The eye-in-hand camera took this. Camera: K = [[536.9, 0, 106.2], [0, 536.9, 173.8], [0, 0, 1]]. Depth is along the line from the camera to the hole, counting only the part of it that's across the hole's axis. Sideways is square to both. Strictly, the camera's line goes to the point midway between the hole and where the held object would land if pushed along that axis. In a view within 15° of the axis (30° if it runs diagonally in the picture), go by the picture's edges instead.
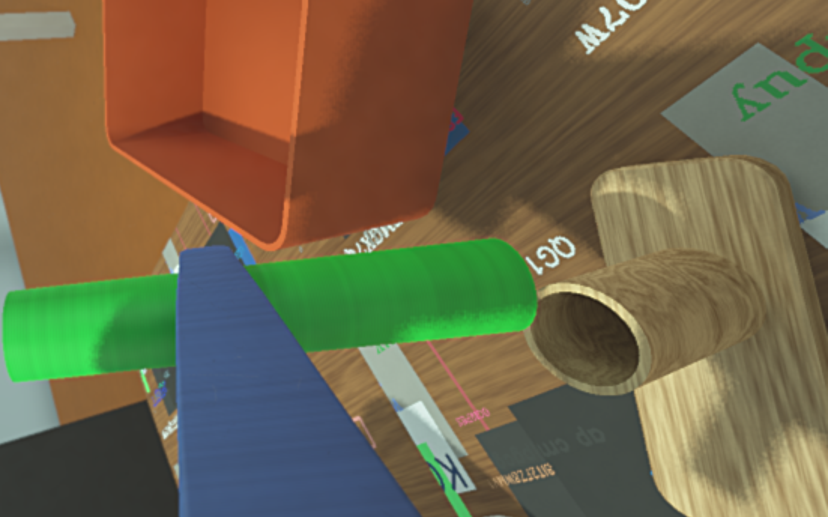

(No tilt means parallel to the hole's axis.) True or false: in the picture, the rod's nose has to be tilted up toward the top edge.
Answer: True
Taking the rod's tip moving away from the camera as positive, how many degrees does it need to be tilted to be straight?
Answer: 19°
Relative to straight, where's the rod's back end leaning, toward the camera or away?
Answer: It's leaning away from the camera.
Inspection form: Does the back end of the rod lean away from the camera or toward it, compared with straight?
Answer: The back end leans 19° away from the camera.
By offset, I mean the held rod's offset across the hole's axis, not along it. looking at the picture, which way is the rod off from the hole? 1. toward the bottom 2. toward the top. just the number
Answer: 2
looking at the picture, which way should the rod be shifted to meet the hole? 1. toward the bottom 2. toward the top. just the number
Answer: 1
